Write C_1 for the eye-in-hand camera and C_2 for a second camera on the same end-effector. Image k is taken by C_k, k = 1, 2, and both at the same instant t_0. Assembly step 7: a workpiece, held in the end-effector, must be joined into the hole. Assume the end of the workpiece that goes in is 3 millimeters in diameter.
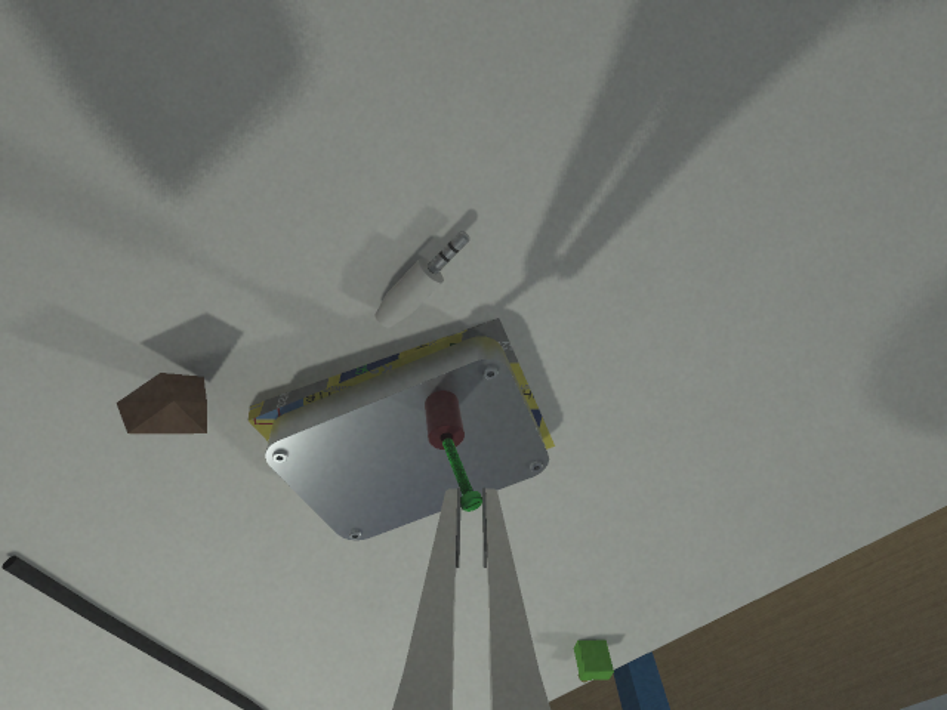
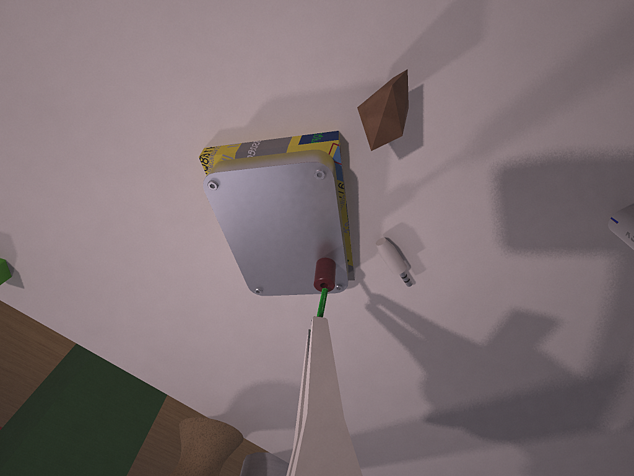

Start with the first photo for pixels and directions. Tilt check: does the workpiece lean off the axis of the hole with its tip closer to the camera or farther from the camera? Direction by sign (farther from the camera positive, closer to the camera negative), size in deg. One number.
-5
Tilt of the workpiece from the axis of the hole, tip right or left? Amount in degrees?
11° left
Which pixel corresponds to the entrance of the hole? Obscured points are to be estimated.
(446, 437)
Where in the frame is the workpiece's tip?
(447, 441)
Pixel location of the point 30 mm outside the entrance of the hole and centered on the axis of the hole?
(460, 530)
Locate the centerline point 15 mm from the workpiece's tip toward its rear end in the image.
(464, 485)
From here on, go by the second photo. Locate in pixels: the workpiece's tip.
(325, 289)
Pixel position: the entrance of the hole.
(324, 285)
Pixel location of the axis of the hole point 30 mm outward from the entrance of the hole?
(319, 342)
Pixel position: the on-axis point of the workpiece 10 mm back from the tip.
(321, 308)
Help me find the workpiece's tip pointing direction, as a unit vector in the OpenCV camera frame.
[0.19, -0.75, 0.63]
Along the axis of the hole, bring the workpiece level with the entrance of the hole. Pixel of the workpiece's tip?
(325, 286)
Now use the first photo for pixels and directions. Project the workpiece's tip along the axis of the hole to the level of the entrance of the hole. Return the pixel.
(446, 436)
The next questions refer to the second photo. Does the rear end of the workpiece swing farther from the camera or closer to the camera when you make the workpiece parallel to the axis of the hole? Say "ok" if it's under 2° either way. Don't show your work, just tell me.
closer
